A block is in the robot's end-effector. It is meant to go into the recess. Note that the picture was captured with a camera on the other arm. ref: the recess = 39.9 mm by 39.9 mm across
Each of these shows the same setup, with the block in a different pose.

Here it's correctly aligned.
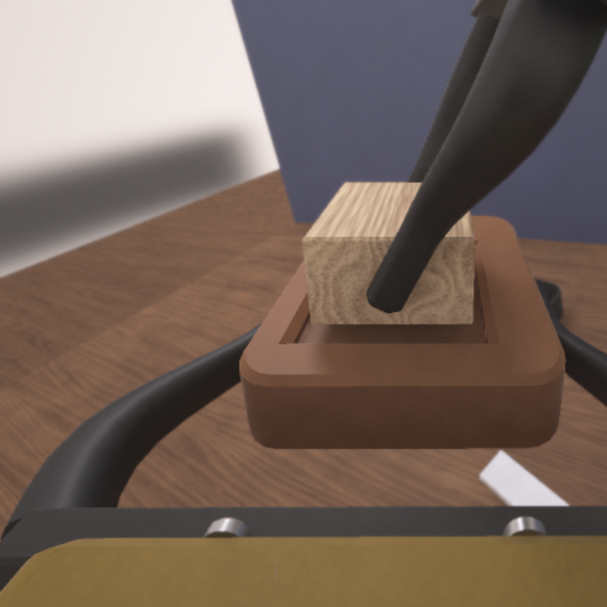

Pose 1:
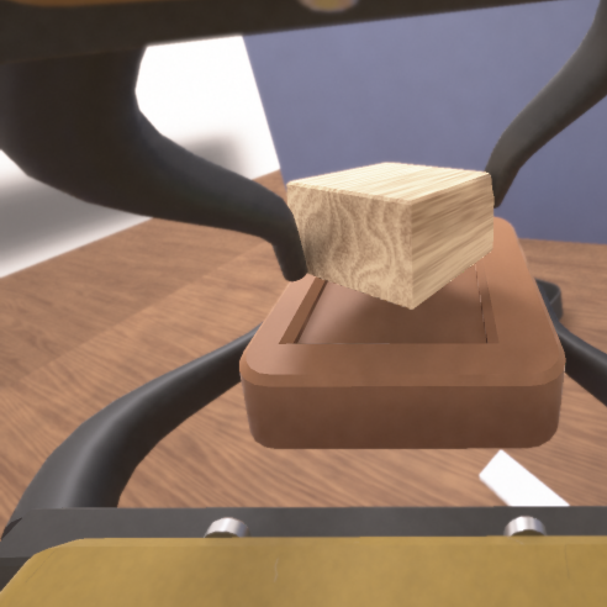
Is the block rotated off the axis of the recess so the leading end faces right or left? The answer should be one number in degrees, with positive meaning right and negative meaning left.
-1
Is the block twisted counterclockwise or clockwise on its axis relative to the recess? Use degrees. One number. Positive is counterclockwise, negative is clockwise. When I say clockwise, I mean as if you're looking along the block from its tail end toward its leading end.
-32
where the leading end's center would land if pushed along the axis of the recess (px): [399, 288]
